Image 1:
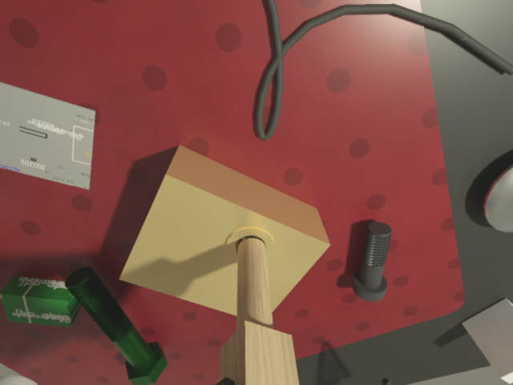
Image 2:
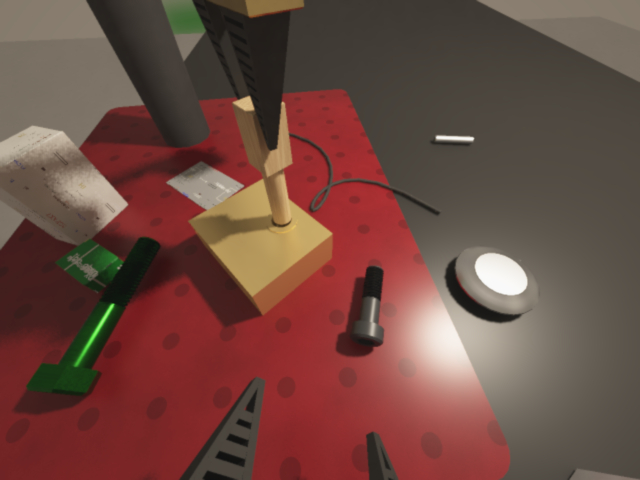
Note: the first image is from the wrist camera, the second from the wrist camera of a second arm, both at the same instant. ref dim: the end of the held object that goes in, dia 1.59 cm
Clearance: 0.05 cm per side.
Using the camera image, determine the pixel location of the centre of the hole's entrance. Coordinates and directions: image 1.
(250, 247)
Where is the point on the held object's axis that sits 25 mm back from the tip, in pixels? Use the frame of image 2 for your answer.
(278, 198)
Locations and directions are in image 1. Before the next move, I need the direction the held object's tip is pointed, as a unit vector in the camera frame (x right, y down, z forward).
[-0.04, -0.52, 0.85]
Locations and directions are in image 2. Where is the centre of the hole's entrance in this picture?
(281, 219)
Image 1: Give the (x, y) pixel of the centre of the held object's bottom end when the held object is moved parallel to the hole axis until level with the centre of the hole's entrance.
(251, 246)
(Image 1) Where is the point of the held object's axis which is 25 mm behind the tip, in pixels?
(252, 279)
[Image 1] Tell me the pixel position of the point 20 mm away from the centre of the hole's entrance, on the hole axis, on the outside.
(251, 273)
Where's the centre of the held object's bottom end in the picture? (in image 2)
(282, 219)
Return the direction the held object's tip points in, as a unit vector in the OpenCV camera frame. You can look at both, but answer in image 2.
[0.02, 0.60, 0.80]
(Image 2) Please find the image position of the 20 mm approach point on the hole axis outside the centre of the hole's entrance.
(277, 203)
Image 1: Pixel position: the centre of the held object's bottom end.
(251, 246)
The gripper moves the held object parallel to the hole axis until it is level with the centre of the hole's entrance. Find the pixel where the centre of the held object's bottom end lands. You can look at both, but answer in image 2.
(282, 219)
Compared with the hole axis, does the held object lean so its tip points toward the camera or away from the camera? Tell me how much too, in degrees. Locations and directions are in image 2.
0 deg
